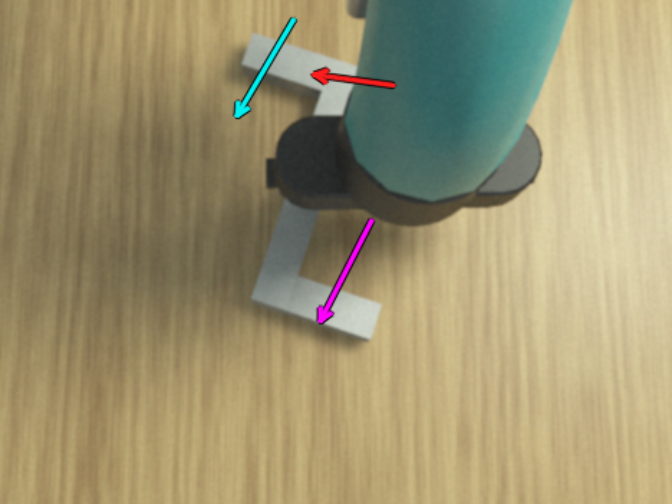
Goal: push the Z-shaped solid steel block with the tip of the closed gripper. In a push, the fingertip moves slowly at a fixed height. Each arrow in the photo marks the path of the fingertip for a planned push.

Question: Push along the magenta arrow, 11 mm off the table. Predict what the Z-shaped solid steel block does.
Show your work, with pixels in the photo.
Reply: The push goes from [371, 220] to [320, 320].
In the photo, it goes mostly down.
The center of mass is at [309, 185].
The push's line passes right of the center of mass.
Pushing down, right of the center of mass, turns it clockwise.
Answer: It slides, and turns clockwise by about 10° (seen from above).
